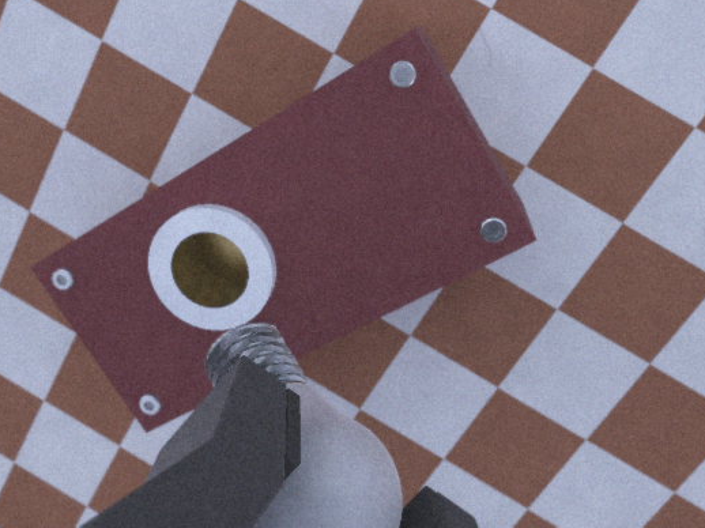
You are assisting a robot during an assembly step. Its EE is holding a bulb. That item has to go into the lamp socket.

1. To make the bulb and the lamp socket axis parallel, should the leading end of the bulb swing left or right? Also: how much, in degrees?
Right, 36°
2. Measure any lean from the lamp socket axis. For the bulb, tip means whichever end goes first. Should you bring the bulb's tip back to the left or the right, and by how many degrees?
The right, 36°
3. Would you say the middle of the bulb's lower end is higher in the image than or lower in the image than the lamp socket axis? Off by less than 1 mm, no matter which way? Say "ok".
Lower
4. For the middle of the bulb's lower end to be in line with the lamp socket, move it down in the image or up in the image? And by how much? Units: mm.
Up, 7.7 mm
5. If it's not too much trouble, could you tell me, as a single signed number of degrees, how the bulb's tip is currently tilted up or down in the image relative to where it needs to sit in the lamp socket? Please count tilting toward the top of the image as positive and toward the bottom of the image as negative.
+21°
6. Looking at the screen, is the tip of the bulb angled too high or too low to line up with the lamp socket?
Too high
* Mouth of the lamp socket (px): (209, 270)
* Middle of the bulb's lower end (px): (242, 350)
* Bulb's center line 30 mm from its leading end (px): (321, 505)
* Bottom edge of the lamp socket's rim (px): (211, 308)
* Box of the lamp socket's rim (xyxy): [170, 232, 248, 308]
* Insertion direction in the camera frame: [0.18, -0.26, 0.95]
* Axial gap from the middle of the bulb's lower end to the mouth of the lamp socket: 15.4 mm
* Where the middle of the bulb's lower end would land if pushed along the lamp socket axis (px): (265, 312)
